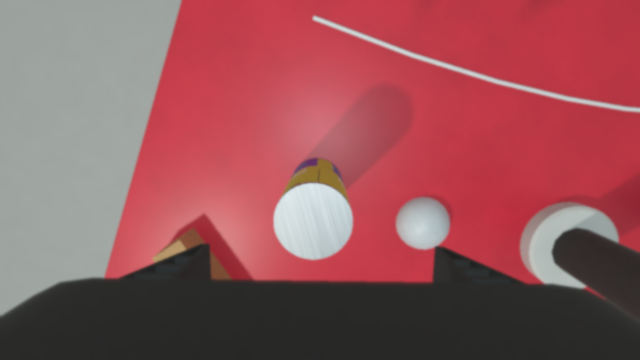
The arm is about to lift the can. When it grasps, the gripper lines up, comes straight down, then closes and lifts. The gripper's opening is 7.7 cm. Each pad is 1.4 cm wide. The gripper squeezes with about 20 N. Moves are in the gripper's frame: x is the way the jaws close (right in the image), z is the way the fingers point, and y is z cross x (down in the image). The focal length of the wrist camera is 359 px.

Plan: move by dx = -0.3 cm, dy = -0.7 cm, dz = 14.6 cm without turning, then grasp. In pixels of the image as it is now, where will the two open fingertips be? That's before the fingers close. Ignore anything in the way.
[266, 173] and [370, 174]

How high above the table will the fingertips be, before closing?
10.2 cm

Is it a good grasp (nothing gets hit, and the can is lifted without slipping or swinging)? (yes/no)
no

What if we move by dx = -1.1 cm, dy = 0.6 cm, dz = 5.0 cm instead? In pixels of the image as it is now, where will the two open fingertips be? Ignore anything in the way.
[220, 232] and [378, 234]

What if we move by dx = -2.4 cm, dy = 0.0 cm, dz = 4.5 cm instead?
[189, 222] and [352, 224]

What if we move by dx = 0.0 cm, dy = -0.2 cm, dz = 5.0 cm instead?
[242, 216] and [402, 218]

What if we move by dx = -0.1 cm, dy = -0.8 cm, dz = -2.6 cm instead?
[176, 274] and [462, 277]

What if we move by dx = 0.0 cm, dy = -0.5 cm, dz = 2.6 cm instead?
[229, 226] and [415, 228]

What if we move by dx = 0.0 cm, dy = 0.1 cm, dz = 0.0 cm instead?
[210, 265] and [433, 268]

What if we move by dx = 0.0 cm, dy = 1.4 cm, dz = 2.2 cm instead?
[228, 273] and [414, 275]
